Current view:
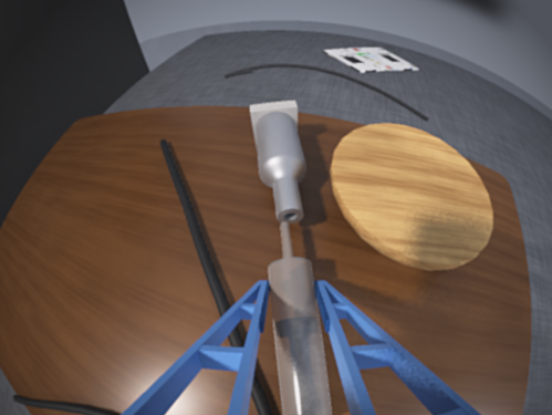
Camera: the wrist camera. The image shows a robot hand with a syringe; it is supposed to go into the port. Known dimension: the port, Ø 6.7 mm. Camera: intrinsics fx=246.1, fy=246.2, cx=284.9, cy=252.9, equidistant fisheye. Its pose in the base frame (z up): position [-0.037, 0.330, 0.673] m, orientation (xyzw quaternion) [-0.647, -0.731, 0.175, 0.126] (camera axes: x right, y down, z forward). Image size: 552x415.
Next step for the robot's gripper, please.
Shift the syringe 3 mm to the right and 2 mm nearer to the camera. Then slide it straight in.
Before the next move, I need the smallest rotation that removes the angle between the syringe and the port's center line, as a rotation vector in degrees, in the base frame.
[0, 0, 1]
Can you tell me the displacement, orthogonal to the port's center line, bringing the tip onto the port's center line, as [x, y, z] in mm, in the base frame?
[-0.8, 3.3, 2.0]
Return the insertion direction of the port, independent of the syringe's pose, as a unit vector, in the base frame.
[-0.97, -0.25, 0.00]
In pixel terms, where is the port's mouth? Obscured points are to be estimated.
(290,216)
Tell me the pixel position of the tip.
(284,224)
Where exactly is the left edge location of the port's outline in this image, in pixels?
(283,217)
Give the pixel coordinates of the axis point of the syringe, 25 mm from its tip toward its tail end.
(290,270)
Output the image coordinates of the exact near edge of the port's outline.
(289,212)
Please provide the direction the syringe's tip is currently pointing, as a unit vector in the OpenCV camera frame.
[-0.11, -0.90, 0.42]
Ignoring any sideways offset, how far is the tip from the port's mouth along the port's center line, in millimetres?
3 mm
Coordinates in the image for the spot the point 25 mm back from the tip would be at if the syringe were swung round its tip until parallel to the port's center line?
(290,270)
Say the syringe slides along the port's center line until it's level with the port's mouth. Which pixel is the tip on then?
(283,219)
